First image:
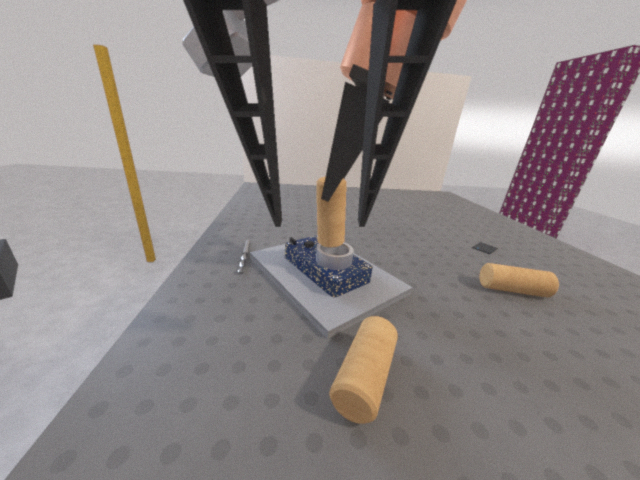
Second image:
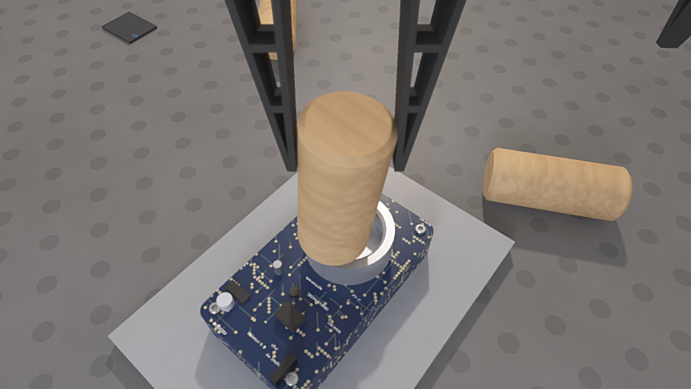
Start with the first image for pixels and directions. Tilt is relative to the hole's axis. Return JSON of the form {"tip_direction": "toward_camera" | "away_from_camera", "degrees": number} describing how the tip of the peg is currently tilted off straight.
{"tip_direction": "away_from_camera", "degrees": 4.5}
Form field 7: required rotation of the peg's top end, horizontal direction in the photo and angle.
Right, 4.4°
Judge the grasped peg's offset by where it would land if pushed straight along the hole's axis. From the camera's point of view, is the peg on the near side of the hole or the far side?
The far side.
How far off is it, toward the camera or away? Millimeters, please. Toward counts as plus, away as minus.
-6.7 mm
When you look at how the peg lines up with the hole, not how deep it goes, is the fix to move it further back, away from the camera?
No
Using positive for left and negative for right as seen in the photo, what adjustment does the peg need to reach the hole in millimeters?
-4.6 mm
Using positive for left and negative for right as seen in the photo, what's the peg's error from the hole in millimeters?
+4.6 mm
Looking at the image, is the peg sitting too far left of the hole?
Yes
